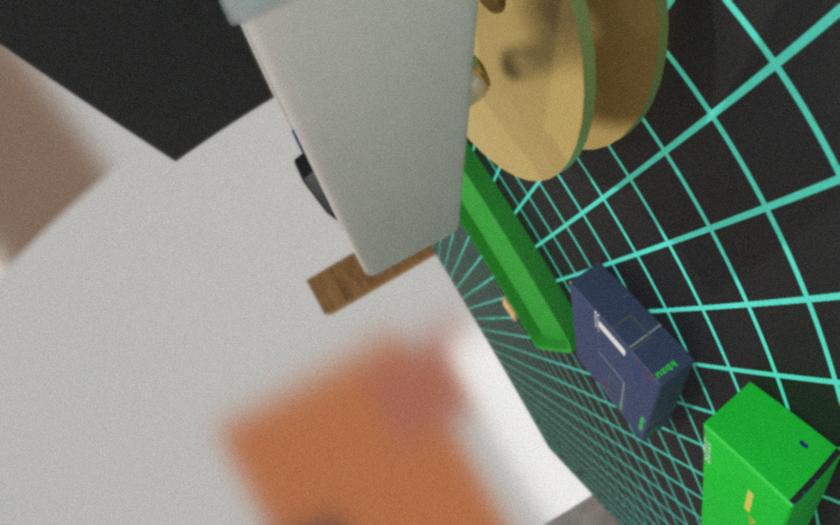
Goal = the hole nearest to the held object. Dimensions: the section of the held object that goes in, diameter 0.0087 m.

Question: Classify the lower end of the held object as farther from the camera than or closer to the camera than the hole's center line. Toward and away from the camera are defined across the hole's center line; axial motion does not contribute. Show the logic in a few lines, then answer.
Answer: Tip at [479, 80], hole at [478, 72]
Gap along the axis ≈ 4.1 mm
Pushed straight in, it lands at [493, 73]
Its miss has a component of 12.8 px closer to the camera
Scale that way ≈ 1.44 px/mm
Offset = 12.8 / 1.44 = 8.9 mm
Answer: closer

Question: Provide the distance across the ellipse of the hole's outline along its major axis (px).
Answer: 36 px

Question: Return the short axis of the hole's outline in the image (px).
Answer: 13 px

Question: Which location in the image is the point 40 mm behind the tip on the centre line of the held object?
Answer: [341, 174]

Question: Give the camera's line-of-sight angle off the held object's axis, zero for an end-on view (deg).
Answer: 72°

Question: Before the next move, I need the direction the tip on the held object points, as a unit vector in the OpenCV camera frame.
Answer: [0.81, -0.58, -0.04]

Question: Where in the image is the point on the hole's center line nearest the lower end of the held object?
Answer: [464, 78]
